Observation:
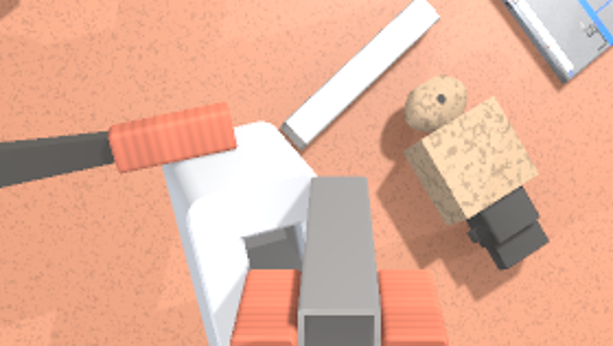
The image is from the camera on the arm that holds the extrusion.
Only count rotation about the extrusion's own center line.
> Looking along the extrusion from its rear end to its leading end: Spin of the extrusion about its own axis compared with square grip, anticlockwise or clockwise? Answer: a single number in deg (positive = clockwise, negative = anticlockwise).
0

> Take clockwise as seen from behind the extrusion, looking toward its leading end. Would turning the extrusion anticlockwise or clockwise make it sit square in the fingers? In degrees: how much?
0°
